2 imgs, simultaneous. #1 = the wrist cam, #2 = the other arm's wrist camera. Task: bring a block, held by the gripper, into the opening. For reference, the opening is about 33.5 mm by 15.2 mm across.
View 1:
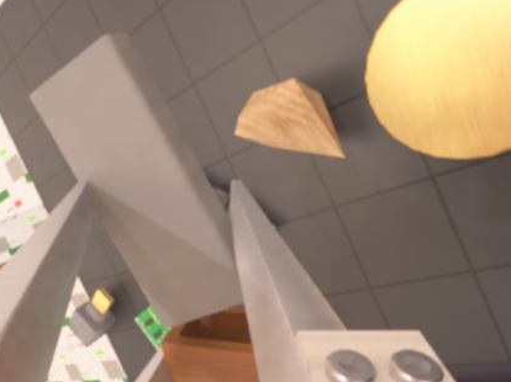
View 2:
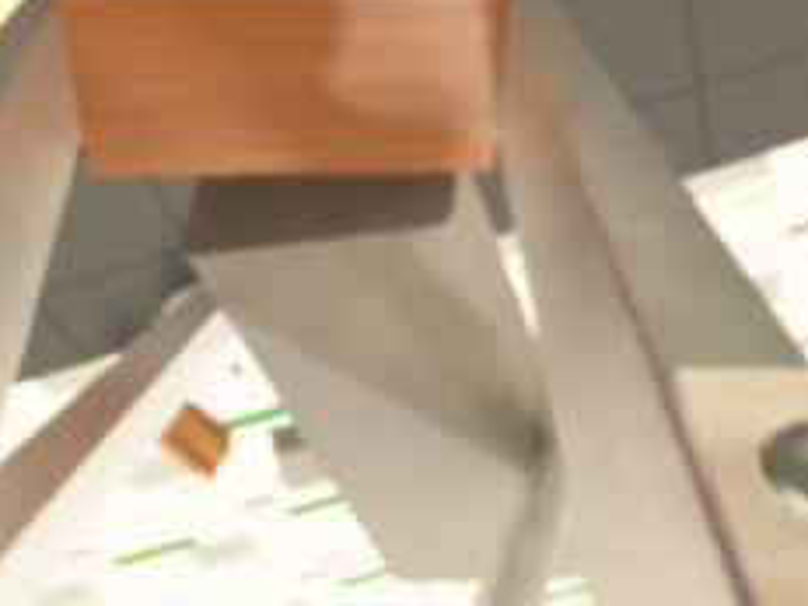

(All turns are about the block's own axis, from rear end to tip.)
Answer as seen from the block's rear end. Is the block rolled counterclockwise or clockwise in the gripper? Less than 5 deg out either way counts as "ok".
Clockwise
